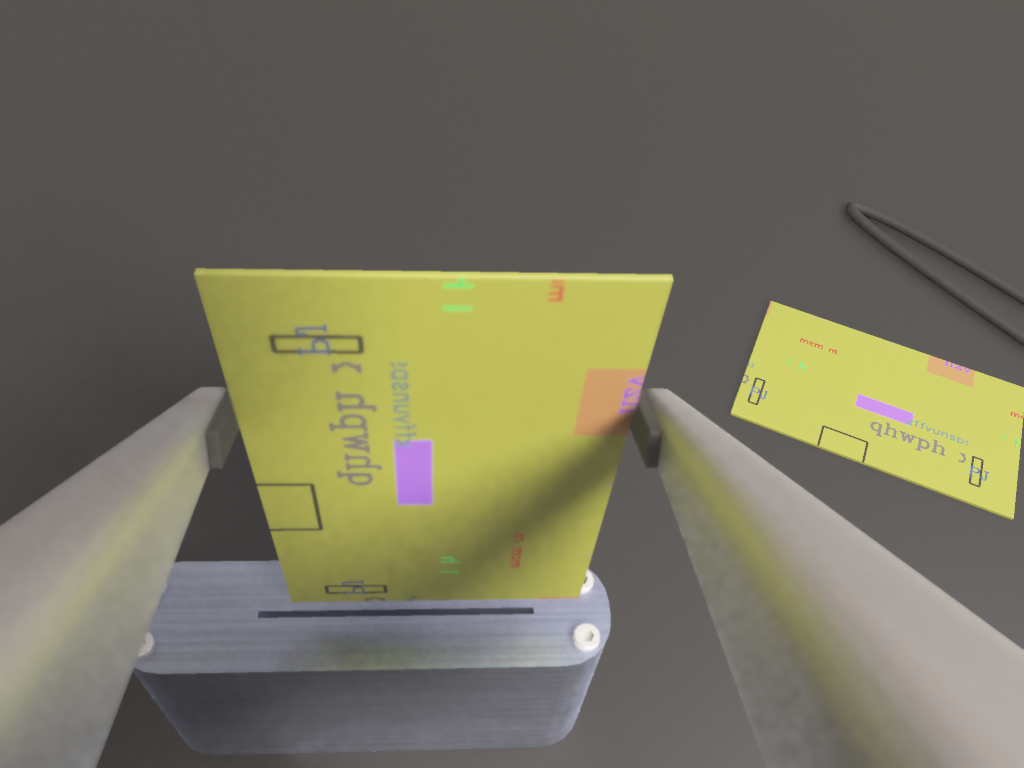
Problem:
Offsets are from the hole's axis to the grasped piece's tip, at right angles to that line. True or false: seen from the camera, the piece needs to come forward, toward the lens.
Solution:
False

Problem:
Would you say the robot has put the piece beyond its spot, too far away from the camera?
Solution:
No

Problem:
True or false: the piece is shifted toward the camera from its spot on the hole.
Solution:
True

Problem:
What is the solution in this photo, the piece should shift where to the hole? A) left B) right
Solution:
A
